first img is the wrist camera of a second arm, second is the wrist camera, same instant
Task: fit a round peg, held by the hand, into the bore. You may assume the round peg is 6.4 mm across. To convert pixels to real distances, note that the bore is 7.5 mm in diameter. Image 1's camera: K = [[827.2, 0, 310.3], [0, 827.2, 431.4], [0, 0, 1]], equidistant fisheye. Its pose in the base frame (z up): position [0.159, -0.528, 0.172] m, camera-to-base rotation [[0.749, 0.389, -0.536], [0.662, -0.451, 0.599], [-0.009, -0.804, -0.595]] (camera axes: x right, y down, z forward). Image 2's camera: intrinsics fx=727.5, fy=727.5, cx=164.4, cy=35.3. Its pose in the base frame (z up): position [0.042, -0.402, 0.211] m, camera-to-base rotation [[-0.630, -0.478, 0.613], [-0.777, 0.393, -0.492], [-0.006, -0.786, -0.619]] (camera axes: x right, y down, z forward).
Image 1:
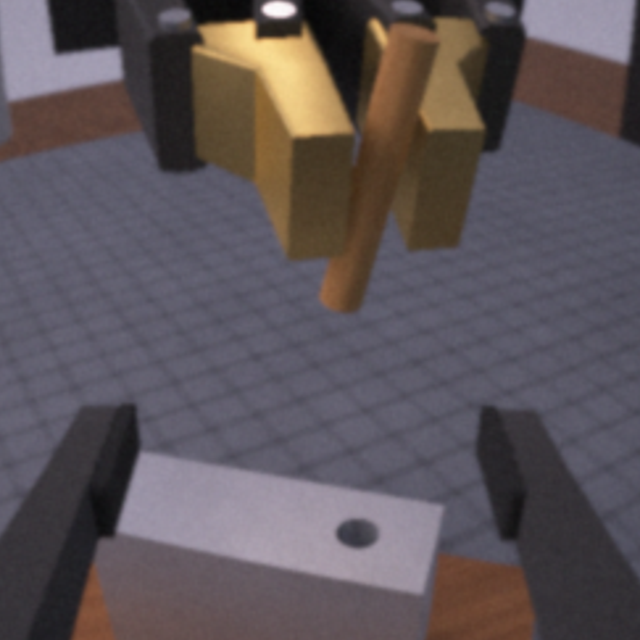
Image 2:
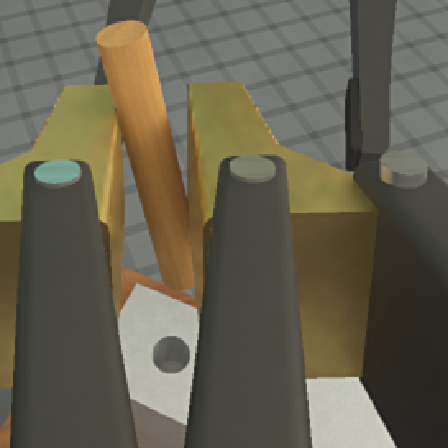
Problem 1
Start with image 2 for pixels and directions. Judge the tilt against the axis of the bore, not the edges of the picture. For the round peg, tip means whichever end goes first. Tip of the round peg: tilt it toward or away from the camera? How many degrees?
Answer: Away, 9.2°
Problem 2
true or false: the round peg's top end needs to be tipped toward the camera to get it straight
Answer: true
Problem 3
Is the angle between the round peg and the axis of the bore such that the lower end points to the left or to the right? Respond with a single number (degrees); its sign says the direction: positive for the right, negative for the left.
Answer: 10.9
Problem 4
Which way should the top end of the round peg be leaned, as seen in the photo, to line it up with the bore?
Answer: Right
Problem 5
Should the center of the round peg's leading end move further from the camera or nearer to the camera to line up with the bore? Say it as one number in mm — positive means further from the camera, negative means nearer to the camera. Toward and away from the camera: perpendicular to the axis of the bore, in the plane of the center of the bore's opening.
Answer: 8
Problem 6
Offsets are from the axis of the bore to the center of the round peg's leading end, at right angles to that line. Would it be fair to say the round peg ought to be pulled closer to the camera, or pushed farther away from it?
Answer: pushed
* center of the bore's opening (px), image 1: (358, 533)
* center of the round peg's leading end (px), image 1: (341, 300)
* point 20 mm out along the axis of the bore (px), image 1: (361, 437)
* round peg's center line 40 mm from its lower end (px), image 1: (412, 45)
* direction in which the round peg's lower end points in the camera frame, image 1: [-0.20, 0.70, 0.68]
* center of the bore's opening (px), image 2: (171, 354)
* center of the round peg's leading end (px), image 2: (182, 273)
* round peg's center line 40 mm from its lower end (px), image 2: (124, 45)
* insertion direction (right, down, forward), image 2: [0.01, 0.79, 0.62]
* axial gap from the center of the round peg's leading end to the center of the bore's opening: 39 mm
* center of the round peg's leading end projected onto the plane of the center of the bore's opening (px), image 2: (180, 399)
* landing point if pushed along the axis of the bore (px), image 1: (338, 501)
